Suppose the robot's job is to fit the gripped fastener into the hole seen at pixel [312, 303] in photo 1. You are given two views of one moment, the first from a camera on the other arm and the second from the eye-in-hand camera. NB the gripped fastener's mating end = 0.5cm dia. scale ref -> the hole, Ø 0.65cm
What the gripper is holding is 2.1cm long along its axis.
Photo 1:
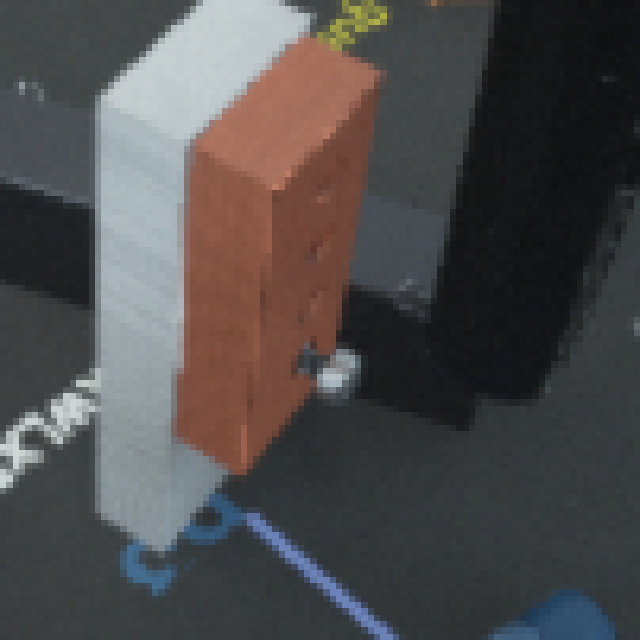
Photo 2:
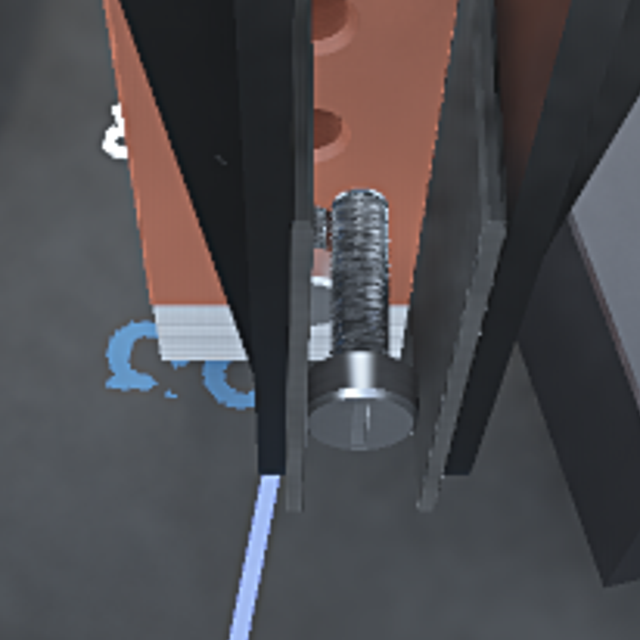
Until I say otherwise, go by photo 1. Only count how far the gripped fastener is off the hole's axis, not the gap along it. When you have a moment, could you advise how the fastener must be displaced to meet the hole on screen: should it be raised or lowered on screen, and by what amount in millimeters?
Lowered, 8.7 mm
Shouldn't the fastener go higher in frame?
No
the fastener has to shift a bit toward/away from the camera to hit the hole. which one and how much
away, 4.5 mm
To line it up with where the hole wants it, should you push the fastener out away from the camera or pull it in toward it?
Push out
